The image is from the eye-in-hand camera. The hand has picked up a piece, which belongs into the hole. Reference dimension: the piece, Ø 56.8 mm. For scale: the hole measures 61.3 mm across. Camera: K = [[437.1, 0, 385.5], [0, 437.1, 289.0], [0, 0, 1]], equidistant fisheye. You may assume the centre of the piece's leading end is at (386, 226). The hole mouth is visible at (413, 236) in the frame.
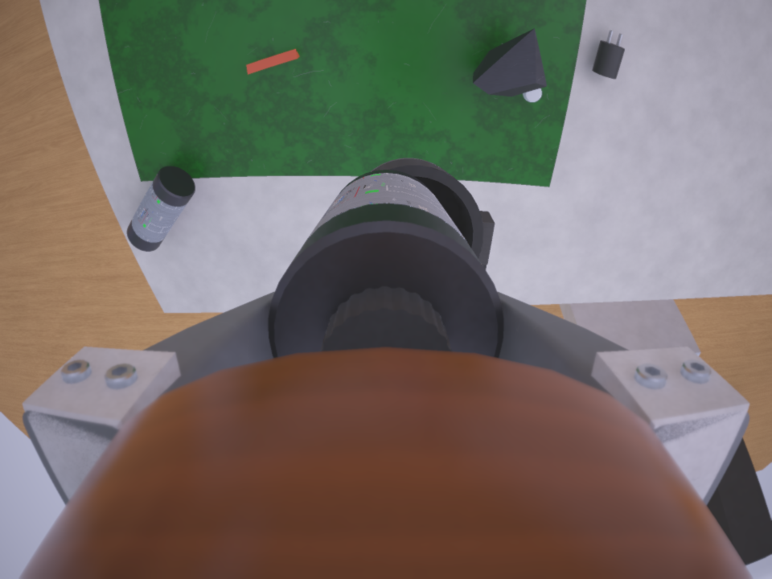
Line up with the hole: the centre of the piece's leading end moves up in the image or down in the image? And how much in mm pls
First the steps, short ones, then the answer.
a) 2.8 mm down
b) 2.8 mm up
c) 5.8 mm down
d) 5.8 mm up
Leading end at (386, 226), hole at (413, 236)
Gap along the axis ≈ 1.6 mm
Pushed straight in, it lands at (386, 225)
Its miss has a component of 11.2 px up in the image
Scale that way ≈ 1.93 px/mm
Offset = 11.2 / 1.93 = 5.8 mm
Answer: c
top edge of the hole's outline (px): (414, 176)
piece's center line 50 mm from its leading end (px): (386, 254)
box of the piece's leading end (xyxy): [333, 173, 438, 275]
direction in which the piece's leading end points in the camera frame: [0.00, -0.36, 0.93]
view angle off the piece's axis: 13°
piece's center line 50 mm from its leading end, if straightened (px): (386, 254)
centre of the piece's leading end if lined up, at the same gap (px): (413, 237)
